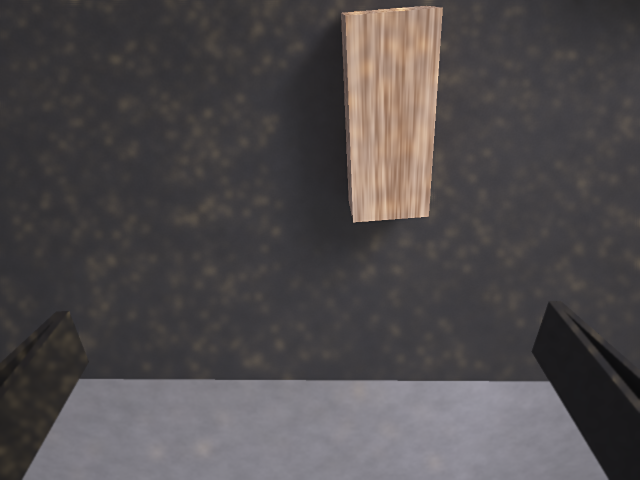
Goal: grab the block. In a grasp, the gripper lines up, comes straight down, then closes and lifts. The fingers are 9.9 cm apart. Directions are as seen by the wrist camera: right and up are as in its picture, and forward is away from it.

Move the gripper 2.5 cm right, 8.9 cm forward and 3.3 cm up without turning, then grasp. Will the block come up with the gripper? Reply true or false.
true

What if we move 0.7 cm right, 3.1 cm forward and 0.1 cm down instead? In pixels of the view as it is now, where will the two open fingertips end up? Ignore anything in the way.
[165, 317] and [508, 309]

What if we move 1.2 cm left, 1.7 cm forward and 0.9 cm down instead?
[72, 359] and [460, 350]

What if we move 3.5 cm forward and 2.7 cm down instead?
[147, 403] and [480, 395]

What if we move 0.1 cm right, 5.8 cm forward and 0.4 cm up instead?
[176, 287] and [457, 282]

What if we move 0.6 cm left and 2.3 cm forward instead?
[104, 317] and [473, 310]
